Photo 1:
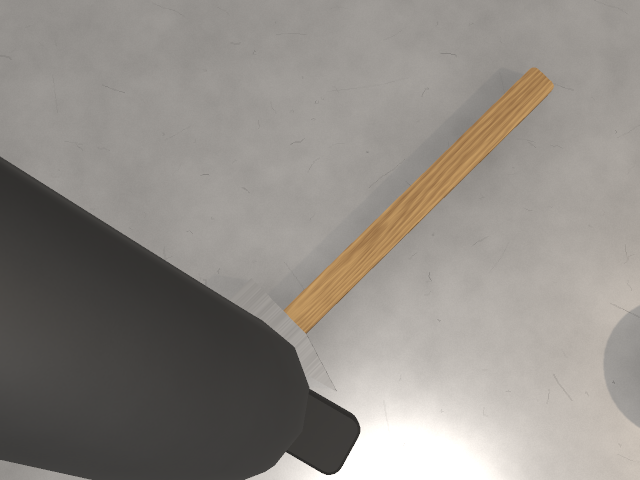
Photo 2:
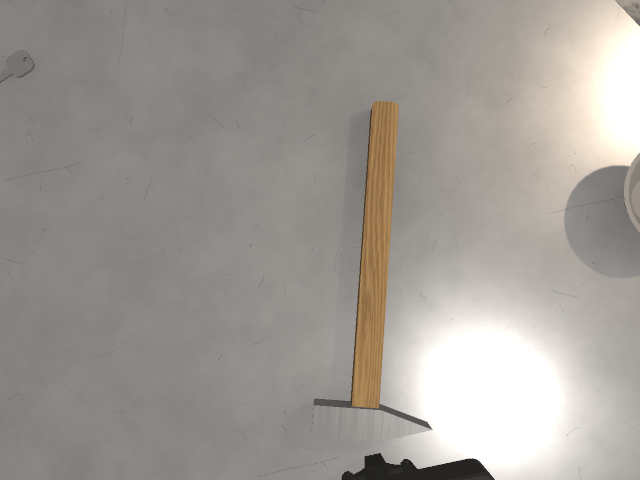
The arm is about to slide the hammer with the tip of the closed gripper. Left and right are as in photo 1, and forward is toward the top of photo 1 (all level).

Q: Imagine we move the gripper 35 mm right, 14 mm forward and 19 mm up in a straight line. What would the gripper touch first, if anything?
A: The hammer
